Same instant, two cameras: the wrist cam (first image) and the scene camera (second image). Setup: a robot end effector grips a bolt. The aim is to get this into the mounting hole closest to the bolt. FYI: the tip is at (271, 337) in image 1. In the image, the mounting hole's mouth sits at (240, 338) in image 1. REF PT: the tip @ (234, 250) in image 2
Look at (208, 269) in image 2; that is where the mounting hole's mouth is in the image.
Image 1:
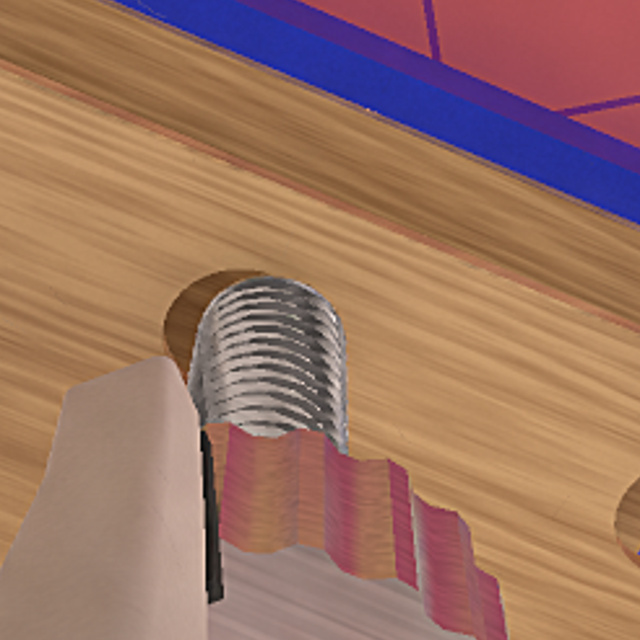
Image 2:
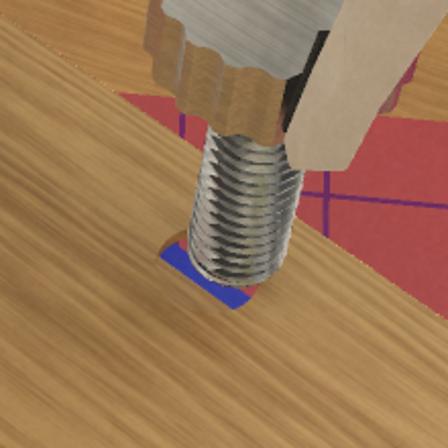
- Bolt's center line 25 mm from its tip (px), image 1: (264, 436)
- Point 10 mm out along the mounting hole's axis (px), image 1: (240, 375)
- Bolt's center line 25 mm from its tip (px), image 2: (251, 172)
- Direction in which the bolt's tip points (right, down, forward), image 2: [0.07, 0.51, 0.86]
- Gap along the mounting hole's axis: 4.7 mm
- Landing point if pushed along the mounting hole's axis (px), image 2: (231, 264)
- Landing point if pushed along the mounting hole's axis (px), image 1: (270, 320)

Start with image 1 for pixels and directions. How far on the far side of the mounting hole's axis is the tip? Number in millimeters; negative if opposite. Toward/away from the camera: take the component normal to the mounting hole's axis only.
-2.7

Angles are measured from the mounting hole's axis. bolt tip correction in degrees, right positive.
-3

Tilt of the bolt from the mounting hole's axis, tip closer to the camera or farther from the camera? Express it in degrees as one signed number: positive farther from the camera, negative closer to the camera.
1
